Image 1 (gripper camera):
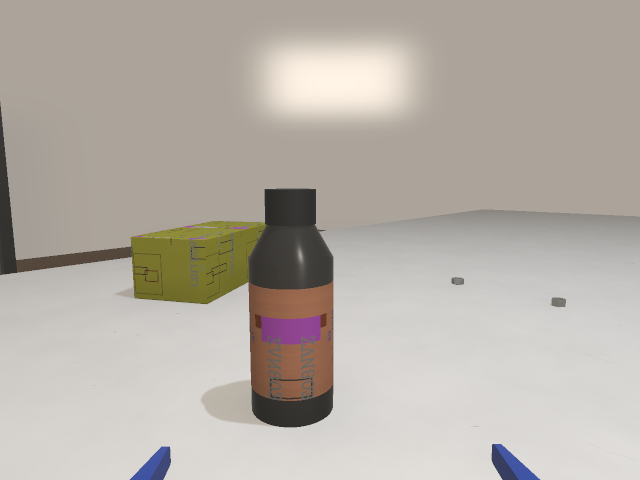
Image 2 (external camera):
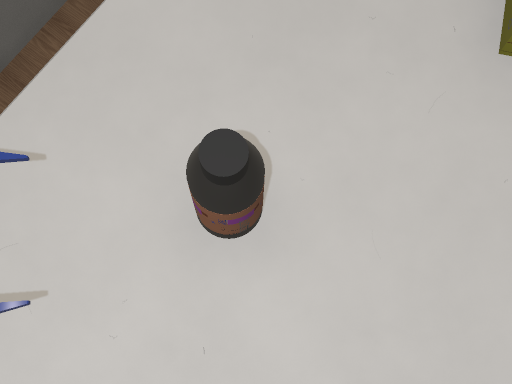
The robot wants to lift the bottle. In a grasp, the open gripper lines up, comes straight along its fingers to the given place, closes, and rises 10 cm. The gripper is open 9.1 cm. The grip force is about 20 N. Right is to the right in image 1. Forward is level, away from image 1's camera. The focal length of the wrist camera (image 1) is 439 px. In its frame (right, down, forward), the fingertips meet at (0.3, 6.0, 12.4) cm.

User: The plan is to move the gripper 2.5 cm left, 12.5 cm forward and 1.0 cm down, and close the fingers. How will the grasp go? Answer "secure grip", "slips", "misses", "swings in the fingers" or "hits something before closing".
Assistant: secure grip

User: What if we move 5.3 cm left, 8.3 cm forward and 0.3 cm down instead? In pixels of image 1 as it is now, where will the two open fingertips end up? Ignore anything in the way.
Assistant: (117, 349) and (310, 348)

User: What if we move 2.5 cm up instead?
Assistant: (166, 370) and (496, 367)

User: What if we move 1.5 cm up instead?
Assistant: (167, 404) and (494, 402)

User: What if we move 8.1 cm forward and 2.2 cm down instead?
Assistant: (230, 390) and (423, 389)
